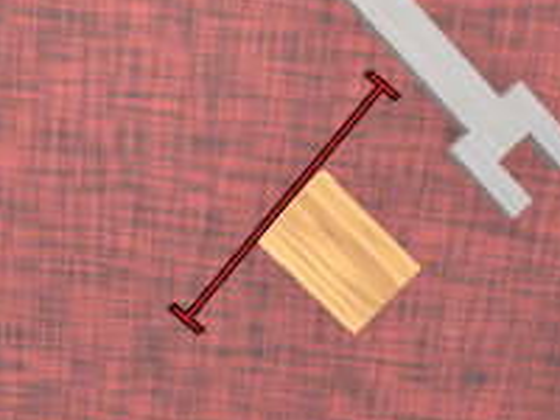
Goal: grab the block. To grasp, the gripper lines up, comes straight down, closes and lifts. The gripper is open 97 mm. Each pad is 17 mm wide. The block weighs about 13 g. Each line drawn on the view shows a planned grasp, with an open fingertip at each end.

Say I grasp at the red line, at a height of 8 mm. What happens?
It's held firmly, and lifts cleanly.
